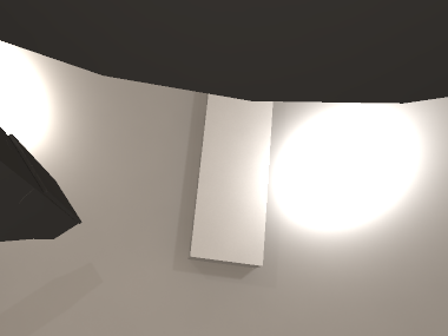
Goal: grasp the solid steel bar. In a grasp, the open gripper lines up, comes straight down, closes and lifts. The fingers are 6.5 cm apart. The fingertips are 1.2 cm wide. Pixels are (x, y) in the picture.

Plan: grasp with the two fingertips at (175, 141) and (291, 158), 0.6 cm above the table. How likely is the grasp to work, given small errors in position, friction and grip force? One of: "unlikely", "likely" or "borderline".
likely
